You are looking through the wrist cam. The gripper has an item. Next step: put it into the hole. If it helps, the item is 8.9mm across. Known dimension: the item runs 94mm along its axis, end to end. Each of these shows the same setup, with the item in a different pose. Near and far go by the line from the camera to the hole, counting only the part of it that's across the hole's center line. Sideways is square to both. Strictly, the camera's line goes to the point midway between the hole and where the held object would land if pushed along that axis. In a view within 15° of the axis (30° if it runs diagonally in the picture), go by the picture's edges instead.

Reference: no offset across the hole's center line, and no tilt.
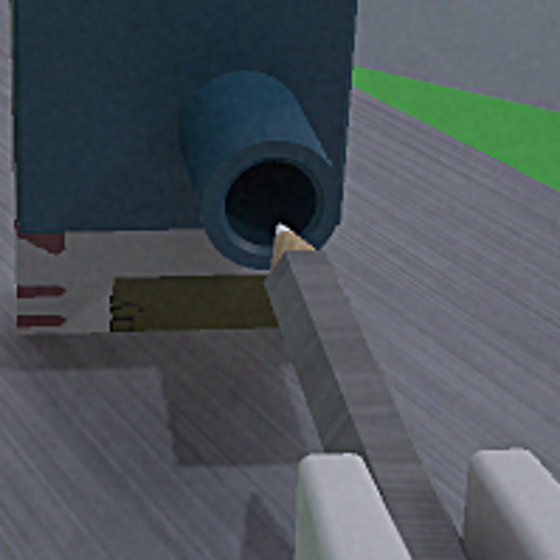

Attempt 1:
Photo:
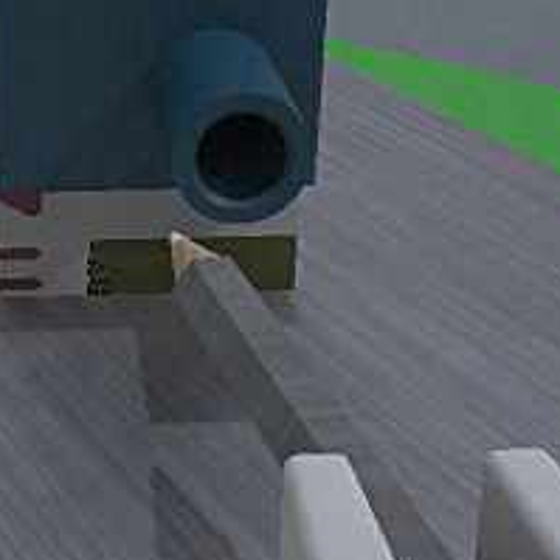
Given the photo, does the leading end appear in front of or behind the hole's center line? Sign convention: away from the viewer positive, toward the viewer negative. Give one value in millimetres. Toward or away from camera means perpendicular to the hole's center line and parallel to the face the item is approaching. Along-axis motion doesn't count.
+2.3

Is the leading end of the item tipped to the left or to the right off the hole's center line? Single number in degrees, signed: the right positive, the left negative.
-9
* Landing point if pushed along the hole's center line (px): (165, 202)

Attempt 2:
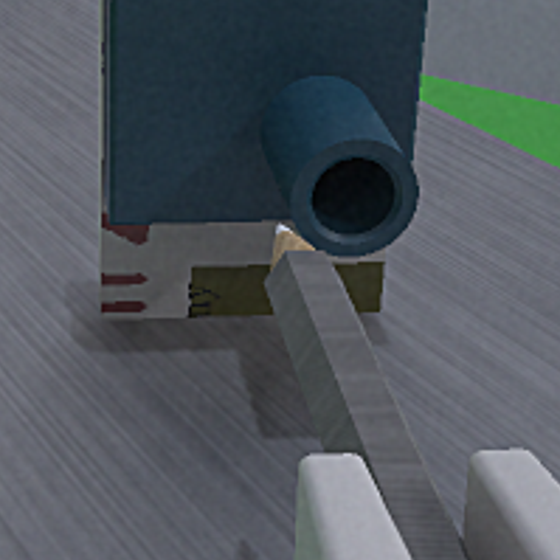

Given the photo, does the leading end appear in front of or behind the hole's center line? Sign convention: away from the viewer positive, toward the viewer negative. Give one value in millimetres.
-12.8

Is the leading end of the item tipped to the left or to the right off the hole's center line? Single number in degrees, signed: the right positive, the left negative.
0
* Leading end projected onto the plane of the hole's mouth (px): (250, 155)
